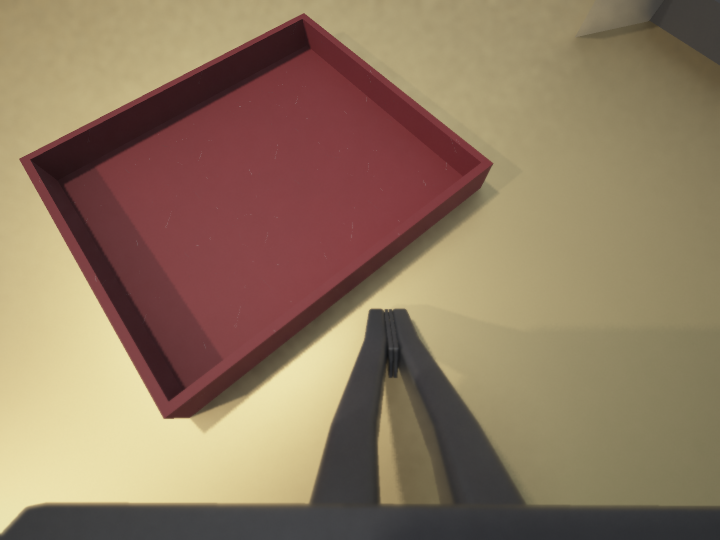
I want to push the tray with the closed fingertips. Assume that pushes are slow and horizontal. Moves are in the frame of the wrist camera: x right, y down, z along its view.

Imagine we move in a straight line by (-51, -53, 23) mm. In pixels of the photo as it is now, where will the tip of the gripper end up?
(280, 208)

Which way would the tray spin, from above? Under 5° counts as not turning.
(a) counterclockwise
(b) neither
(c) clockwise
b

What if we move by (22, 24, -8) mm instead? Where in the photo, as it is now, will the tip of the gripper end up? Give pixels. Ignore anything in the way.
(443, 383)
